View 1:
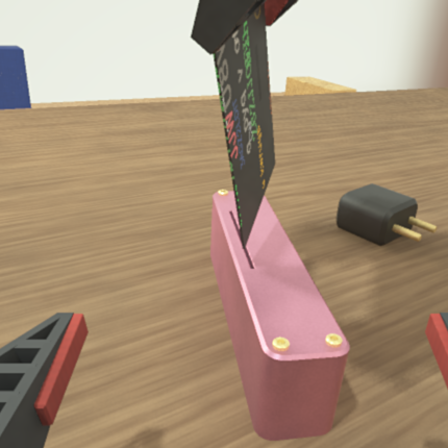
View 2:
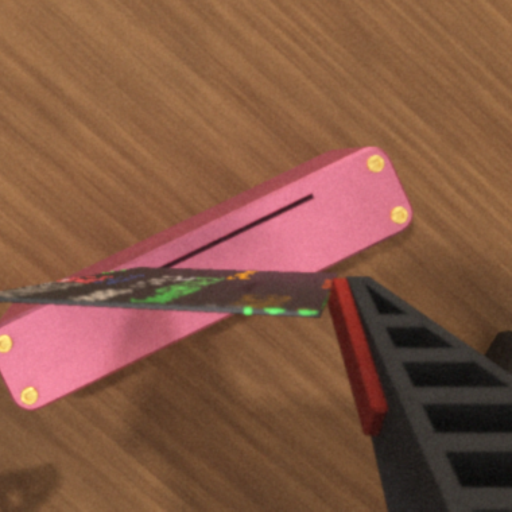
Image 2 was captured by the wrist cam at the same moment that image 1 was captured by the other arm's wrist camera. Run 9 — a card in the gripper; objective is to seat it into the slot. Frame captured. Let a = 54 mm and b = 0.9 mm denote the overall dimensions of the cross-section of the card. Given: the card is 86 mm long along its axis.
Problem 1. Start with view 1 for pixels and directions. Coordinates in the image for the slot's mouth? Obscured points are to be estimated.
(240, 236)
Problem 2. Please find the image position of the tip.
(260, 202)
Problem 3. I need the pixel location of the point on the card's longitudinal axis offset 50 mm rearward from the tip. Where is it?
(248, 90)
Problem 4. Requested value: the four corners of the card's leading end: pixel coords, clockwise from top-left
(272, 165), (274, 165), (245, 247), (243, 246)
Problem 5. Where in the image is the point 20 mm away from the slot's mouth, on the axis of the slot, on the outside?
(243, 193)
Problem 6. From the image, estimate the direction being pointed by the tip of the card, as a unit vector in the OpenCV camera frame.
[0.09, 0.69, 0.72]
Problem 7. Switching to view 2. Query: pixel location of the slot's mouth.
(230, 235)
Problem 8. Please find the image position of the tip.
(234, 271)
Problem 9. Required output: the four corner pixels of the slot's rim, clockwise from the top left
(148, 272), (309, 195), (311, 199), (151, 277)
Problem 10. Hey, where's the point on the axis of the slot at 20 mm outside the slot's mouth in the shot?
(243, 243)
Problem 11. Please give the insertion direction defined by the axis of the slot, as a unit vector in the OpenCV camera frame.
[-0.06, -0.03, 1.00]
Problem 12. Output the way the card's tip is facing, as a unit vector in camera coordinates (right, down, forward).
[0.28, 0.06, 0.96]
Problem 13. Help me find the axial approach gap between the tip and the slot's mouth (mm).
17.9 mm
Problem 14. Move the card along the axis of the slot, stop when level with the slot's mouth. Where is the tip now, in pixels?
(223, 262)
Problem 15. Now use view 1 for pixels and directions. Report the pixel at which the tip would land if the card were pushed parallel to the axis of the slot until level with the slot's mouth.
(256, 241)
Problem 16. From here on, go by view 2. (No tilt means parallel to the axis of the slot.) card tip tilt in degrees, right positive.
20
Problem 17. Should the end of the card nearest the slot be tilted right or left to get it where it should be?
left
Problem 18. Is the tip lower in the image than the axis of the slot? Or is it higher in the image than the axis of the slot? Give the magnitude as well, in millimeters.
lower, 7.8 mm
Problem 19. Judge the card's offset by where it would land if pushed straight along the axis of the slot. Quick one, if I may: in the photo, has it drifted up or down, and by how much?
Down, 7.8 mm
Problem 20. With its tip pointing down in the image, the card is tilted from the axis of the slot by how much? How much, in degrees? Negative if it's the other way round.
5
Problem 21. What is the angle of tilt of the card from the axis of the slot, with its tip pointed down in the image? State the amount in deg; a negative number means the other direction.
5
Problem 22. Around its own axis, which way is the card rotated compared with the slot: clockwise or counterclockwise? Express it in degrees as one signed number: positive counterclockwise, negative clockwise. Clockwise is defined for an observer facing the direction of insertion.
-26
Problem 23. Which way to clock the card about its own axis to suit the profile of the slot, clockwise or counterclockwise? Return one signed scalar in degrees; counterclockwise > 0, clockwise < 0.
26
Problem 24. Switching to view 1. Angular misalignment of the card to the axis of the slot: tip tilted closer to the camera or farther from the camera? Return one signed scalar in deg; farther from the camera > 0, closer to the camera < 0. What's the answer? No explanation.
18
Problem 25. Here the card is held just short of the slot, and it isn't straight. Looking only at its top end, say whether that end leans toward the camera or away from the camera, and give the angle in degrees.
Toward the camera, 18°
